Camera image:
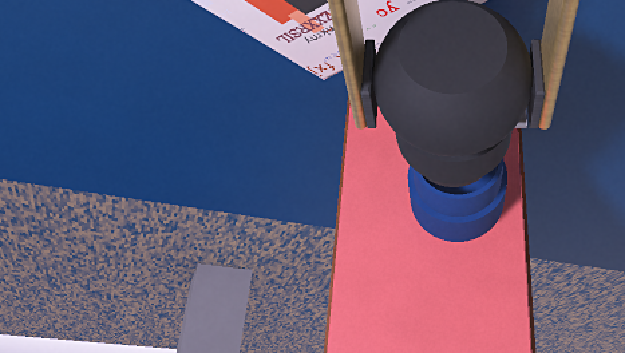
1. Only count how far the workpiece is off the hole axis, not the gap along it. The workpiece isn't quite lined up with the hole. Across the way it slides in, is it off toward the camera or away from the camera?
toward
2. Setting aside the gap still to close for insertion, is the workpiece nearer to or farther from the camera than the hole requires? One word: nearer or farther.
nearer
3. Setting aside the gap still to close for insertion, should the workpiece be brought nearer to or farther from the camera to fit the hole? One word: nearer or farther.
farther
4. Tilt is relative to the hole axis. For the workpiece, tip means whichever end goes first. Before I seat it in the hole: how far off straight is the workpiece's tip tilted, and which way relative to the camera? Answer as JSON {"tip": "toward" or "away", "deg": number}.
{"tip": "away", "deg": 3.9}
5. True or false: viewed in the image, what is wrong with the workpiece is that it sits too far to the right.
False
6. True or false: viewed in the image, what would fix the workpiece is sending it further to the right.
True
